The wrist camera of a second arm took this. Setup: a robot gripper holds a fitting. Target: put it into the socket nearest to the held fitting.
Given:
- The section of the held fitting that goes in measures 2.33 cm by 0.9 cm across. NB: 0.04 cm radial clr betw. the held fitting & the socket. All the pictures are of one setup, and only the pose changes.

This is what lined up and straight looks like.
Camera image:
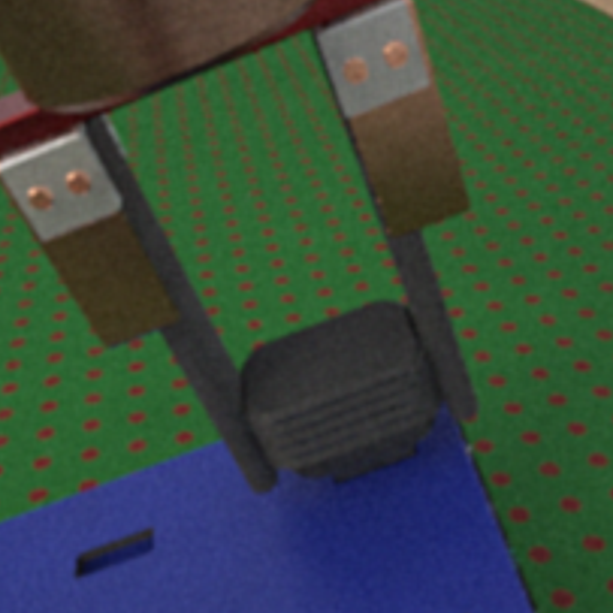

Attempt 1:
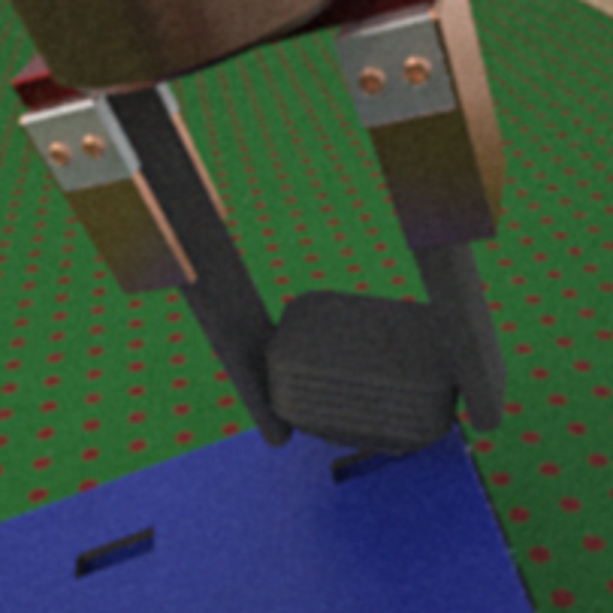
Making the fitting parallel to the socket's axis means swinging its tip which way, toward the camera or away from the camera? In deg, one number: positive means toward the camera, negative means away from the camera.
9

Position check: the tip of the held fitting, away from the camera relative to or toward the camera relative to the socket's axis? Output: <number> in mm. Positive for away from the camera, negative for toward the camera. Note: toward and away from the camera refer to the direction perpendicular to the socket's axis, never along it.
3.6

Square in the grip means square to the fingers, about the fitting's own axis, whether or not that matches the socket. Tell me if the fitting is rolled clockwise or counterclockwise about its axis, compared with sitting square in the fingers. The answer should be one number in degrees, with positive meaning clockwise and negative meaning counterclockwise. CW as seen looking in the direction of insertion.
0

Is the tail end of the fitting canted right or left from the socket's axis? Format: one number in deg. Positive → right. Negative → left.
17

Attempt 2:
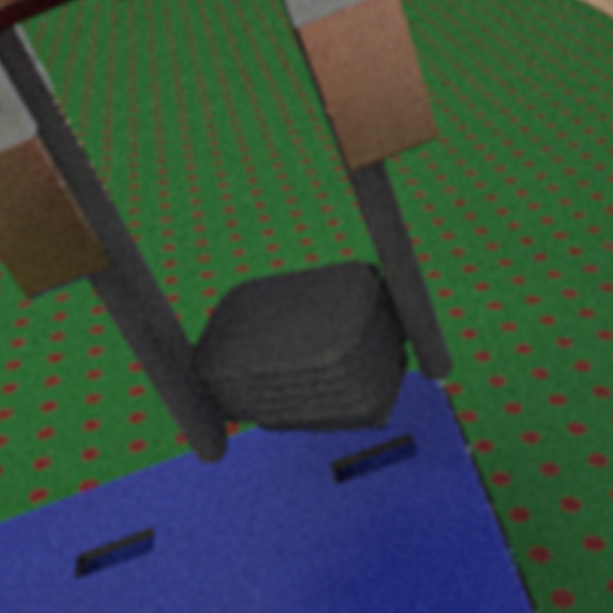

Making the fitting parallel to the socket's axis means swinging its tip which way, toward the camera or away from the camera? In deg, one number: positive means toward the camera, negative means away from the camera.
2

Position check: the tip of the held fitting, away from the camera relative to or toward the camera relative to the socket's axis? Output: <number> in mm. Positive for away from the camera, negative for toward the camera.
-7.2

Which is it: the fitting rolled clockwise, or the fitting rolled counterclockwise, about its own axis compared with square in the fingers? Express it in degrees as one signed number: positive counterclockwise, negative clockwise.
-30

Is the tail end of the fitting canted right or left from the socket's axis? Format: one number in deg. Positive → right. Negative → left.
-9
